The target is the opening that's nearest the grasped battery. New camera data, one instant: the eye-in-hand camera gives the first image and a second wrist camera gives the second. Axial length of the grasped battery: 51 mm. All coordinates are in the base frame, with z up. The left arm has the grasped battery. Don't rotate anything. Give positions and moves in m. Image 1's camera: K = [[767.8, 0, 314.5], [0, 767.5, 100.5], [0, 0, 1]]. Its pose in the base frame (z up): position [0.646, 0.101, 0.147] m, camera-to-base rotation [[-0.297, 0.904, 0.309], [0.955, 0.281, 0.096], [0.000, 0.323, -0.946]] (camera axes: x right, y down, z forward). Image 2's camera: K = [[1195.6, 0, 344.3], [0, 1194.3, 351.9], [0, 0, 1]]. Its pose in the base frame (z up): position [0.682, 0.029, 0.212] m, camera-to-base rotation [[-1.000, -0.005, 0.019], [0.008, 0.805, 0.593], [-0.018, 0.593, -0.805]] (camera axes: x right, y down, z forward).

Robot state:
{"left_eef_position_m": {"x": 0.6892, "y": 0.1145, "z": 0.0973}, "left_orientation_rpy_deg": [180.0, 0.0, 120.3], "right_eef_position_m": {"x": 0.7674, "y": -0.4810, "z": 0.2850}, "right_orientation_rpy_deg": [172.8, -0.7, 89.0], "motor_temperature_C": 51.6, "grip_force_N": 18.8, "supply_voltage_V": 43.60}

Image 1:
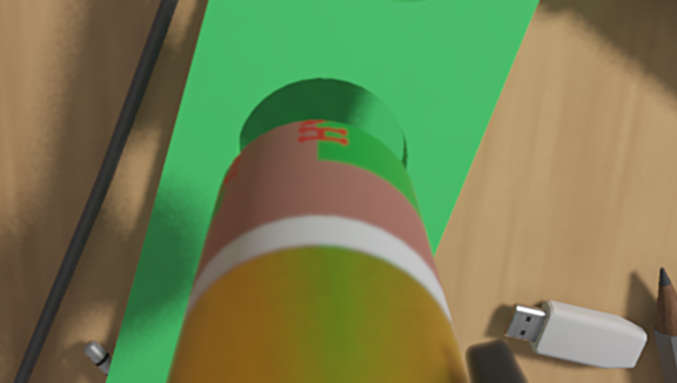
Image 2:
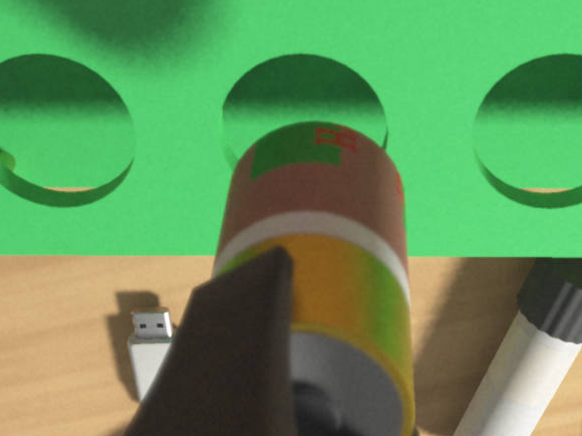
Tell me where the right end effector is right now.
{"x": 0.7674, "y": -0.4810, "z": 0.2850}

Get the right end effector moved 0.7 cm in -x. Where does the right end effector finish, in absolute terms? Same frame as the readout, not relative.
{"x": 0.7604, "y": -0.4810, "z": 0.2850}
